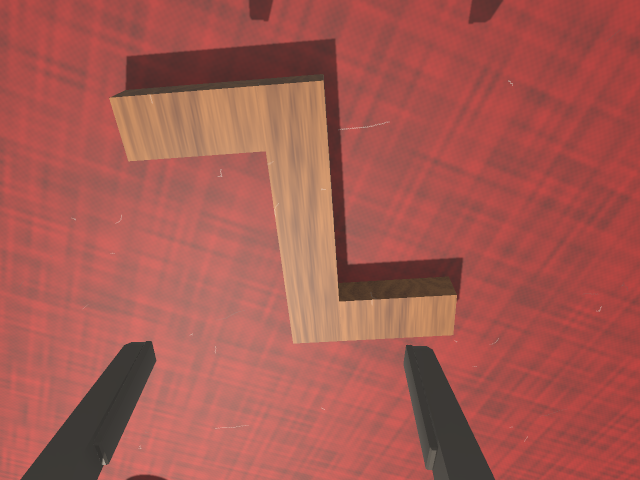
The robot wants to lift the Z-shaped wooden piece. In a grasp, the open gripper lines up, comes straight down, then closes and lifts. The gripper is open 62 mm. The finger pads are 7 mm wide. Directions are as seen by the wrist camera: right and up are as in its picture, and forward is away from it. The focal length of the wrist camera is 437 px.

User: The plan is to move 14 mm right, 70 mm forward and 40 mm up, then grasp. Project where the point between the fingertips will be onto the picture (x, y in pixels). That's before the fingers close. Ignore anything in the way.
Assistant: [328, 211]

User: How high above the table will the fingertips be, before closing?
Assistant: 7 mm

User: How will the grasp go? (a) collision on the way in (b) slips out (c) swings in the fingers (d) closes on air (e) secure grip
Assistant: e

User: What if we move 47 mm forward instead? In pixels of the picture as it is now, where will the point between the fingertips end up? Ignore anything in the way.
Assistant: [291, 318]

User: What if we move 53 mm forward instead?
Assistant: [292, 315]

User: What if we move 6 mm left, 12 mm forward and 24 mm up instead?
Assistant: [261, 253]
